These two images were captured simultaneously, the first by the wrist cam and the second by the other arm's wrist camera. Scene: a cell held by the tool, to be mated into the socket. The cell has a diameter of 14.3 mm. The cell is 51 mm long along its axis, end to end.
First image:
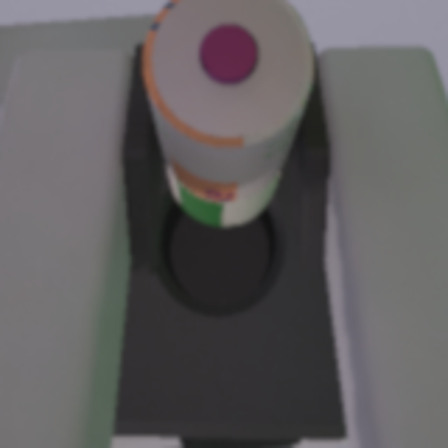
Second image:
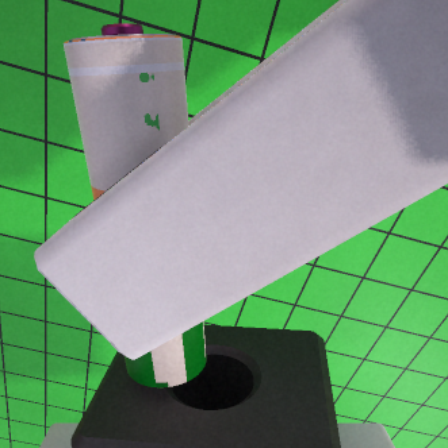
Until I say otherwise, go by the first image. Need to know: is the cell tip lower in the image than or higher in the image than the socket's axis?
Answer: Higher

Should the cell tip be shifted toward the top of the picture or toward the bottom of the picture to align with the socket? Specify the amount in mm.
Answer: Down, 8.3 mm

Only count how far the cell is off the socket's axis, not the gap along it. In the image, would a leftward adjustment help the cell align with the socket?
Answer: Yes

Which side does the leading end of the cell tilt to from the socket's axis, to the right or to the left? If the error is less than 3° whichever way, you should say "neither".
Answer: neither

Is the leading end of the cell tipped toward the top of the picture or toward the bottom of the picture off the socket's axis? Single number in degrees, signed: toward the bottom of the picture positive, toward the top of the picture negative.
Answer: 2

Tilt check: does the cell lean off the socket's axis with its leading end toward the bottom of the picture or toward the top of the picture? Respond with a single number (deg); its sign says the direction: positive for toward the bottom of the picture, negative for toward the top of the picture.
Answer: 2
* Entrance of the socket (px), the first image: [218, 237]
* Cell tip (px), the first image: [223, 166]
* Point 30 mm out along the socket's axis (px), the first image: [215, 214]
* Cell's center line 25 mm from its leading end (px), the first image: [225, 124]
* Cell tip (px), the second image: [167, 362]
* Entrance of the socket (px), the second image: [212, 374]
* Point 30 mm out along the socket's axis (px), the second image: [207, 212]
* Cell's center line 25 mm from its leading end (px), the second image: [149, 231]
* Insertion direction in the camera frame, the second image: [0.02, 0.86, 0.51]
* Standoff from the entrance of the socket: 1.5 mm
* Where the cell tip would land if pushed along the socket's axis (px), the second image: [167, 369]
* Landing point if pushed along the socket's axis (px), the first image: [223, 168]

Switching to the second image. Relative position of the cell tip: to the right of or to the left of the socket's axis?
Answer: Left

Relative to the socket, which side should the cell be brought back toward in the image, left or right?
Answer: Right
